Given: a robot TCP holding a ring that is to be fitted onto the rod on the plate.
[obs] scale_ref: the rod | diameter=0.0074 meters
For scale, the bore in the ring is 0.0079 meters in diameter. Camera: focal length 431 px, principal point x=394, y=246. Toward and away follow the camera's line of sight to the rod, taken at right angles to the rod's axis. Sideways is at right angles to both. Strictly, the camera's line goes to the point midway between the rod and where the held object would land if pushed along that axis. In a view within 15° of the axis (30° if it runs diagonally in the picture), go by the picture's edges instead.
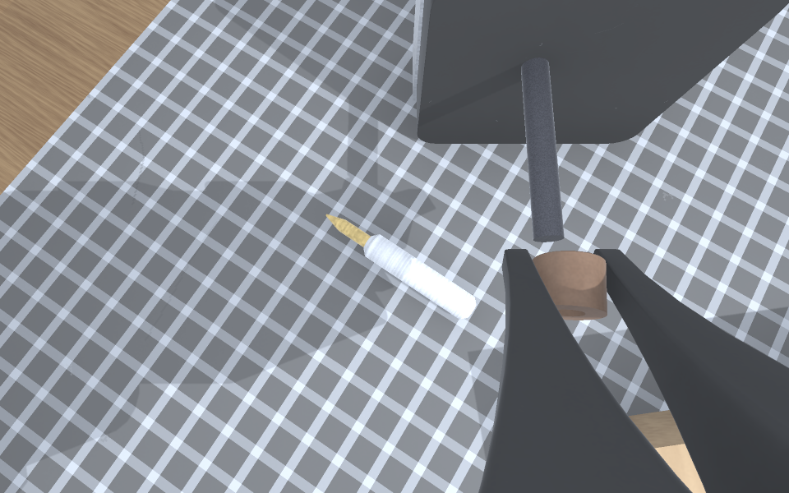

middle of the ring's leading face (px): x=567, y=261
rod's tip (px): x=548, y=238
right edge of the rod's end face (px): x=564, y=237
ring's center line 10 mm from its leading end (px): x=567, y=300
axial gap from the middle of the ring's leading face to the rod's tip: 6 mm
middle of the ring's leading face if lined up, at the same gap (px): x=550, y=260
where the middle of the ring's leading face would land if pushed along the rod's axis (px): x=565, y=240
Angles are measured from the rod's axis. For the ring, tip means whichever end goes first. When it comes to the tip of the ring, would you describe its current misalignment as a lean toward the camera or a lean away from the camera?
Away
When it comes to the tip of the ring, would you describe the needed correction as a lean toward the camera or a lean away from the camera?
Toward
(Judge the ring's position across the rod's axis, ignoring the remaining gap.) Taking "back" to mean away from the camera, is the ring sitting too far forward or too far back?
too far back
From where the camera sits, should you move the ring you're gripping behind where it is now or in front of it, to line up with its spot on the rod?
In front
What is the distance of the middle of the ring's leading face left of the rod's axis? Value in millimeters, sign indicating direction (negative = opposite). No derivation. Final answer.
-4
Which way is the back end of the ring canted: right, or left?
It's canted left.
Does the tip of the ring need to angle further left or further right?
Further left
